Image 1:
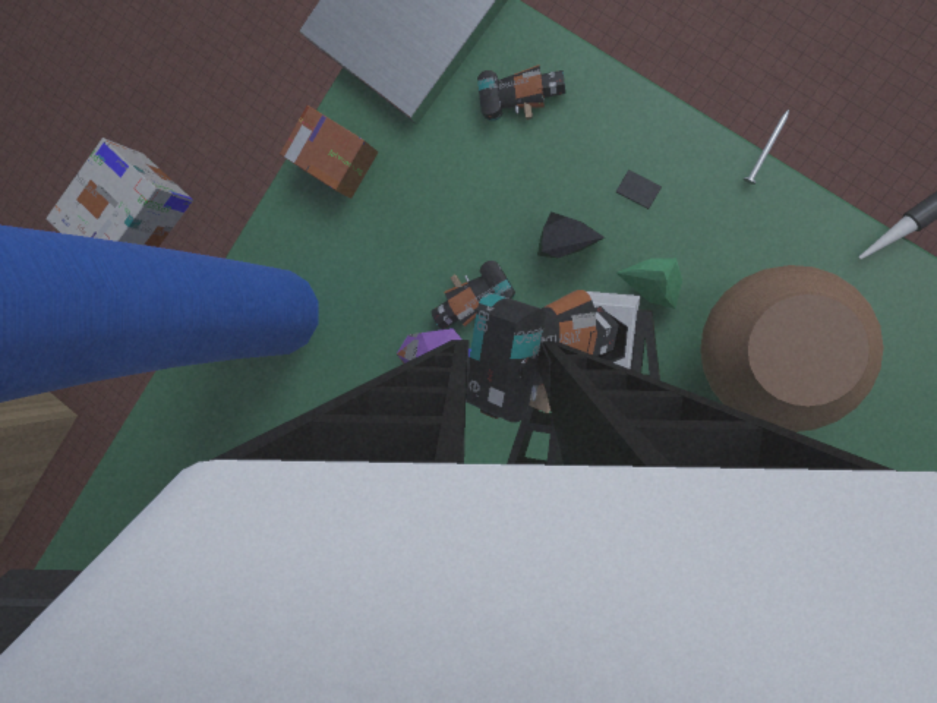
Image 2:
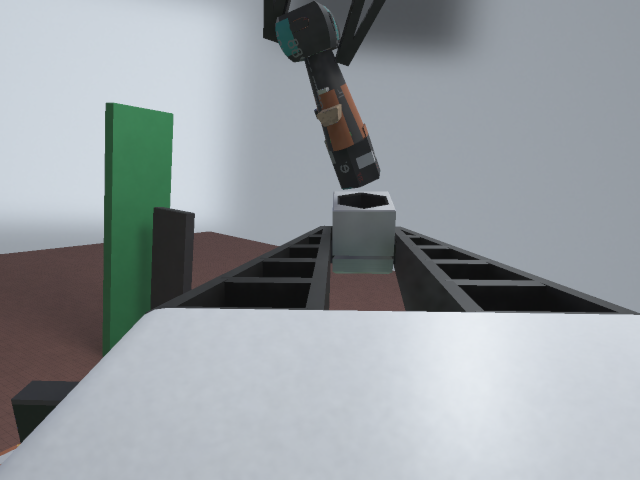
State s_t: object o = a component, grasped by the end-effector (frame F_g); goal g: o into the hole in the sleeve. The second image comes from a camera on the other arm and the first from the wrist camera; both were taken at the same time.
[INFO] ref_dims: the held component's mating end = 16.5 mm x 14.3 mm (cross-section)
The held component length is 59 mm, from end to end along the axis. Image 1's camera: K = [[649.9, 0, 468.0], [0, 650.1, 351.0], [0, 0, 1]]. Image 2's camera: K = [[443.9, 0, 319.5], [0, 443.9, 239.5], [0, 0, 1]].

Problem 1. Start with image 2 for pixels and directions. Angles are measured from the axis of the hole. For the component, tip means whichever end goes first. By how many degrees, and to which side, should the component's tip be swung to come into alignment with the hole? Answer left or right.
20.2 degrees, left
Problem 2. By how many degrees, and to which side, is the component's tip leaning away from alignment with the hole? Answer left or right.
20.2 degrees, right
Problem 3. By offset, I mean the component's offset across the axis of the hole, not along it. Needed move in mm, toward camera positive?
4.1 mm
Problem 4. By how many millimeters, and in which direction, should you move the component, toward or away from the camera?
4.1 mm toward the camera
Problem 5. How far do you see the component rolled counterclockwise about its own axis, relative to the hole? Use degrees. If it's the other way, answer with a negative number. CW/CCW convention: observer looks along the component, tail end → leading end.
-7.2
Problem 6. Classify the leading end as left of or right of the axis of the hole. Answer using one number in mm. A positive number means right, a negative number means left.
-0.5
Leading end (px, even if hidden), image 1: (596, 330)
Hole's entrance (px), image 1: (598, 339)
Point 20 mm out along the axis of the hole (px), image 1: (590, 353)
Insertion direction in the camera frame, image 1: [0.30, -0.23, 0.93]
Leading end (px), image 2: (361, 181)
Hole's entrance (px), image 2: (362, 200)
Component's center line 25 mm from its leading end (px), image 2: (338, 114)
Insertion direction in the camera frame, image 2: [0.01, 0.93, 0.37]
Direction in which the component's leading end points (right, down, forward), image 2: [0.35, 0.88, 0.32]
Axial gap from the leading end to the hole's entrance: 5.9 mm
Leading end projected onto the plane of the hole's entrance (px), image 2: (361, 196)
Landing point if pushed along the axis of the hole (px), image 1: (599, 326)
